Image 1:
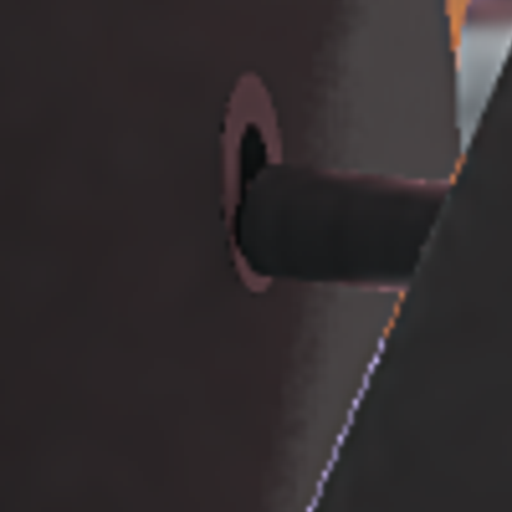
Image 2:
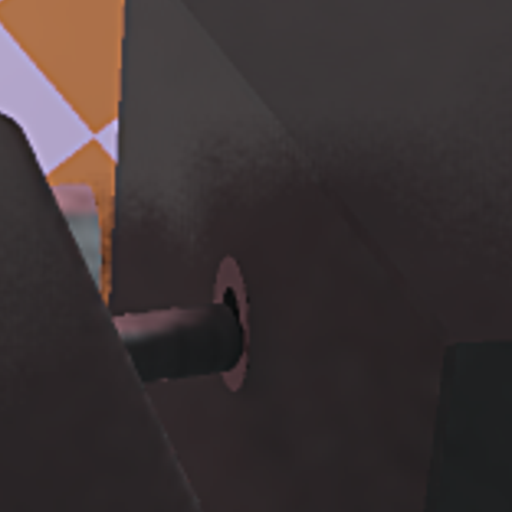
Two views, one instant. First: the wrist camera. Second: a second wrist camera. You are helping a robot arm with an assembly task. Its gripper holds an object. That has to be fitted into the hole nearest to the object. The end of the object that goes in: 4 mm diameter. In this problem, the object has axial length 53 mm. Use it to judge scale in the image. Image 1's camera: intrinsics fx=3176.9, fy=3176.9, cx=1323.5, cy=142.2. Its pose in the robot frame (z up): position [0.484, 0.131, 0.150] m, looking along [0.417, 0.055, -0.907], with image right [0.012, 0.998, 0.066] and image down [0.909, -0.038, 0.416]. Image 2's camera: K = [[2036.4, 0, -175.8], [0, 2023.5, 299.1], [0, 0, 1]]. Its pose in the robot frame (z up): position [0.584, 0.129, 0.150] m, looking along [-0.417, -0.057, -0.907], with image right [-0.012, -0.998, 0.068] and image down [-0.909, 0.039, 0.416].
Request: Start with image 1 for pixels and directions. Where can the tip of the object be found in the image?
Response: (254, 217)
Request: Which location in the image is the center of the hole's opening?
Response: (252, 183)
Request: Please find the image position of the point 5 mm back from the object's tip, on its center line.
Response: (385, 233)
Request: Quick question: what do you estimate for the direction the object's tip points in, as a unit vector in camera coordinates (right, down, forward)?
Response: [-0.98, -0.10, 0.18]
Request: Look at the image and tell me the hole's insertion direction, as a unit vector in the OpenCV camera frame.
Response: [-1.00, 0.04, -0.06]
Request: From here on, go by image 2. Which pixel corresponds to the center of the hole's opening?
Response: (231, 323)
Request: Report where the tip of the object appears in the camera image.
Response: (232, 335)
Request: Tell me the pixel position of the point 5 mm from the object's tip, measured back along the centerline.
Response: (154, 346)
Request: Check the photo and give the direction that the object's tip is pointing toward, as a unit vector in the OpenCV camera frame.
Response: [0.94, -0.12, 0.31]
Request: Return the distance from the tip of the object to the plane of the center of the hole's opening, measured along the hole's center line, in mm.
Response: 1
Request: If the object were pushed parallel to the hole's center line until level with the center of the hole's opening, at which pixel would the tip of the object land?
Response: (241, 335)
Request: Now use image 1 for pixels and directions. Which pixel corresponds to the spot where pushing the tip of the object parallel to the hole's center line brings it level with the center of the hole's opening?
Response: (239, 218)
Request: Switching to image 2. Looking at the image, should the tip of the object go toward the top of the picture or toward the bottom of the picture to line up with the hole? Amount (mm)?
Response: 1 mm up
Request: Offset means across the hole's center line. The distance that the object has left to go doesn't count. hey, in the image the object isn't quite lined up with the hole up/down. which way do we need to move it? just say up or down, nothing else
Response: up
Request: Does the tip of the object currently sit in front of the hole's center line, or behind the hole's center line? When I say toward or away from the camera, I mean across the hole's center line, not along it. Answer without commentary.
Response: in front
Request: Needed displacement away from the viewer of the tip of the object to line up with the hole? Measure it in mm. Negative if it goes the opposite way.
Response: +2
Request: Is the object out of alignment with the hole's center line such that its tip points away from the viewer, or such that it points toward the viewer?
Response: away
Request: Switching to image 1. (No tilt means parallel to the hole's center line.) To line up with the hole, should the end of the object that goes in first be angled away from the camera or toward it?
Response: toward
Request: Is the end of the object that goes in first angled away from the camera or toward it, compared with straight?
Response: away
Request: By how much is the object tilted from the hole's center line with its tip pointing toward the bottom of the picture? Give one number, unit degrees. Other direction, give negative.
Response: -8
